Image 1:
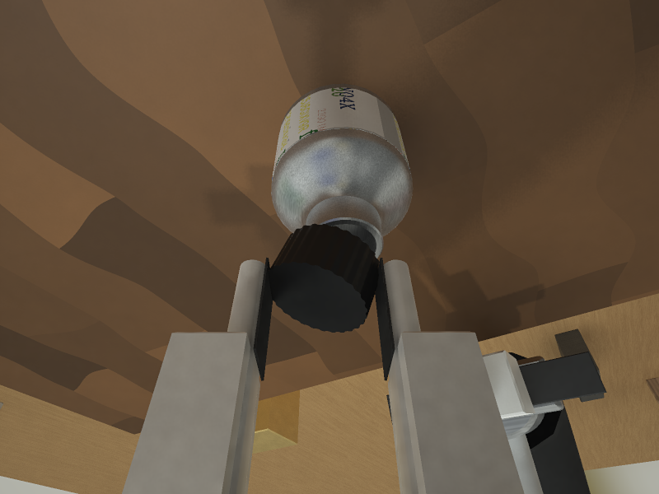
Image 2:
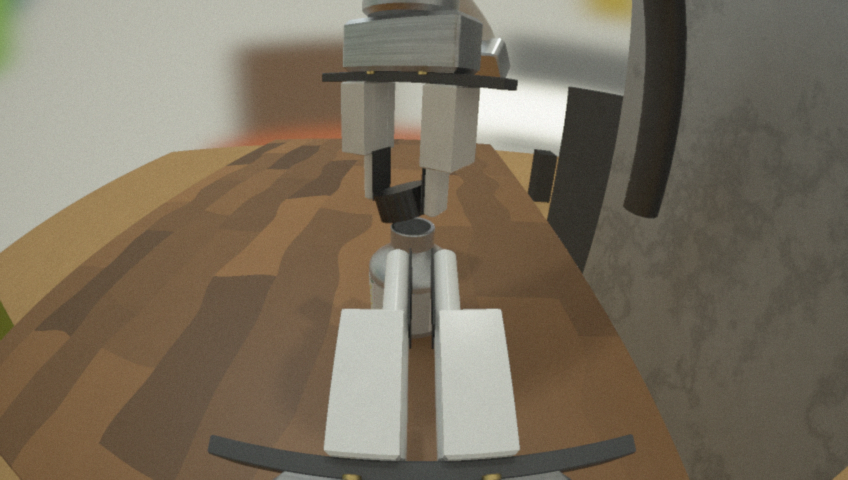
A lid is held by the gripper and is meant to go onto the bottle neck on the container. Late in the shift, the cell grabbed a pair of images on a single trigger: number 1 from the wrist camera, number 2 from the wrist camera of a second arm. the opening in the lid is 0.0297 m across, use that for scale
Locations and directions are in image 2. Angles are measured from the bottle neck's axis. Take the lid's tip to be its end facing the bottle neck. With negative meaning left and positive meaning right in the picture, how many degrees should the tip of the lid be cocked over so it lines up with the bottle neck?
-17°

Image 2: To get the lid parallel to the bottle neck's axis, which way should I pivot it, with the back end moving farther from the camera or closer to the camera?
Closer

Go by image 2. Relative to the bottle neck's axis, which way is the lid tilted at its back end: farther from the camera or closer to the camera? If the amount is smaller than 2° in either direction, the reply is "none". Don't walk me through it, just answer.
Farther

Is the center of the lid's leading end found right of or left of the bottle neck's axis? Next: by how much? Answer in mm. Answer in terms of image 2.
Left, 3.5 mm

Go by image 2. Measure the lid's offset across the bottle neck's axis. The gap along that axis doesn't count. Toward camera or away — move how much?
2.6 mm toward the camera.

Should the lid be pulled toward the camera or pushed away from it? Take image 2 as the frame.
pulled
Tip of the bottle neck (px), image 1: (344, 247)
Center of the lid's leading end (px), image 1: (332, 261)
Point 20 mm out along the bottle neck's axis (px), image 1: (346, 293)
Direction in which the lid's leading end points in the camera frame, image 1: [0.33, -0.68, 0.65]
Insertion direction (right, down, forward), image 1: [-0.01, -0.72, 0.70]
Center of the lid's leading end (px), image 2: (407, 213)
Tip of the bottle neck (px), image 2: (412, 225)
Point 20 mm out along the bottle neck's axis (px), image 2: (413, 195)
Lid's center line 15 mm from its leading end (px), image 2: (401, 190)
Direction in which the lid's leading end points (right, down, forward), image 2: [0.25, 0.92, 0.30]
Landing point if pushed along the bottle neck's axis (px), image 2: (407, 223)
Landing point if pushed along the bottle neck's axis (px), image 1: (332, 247)
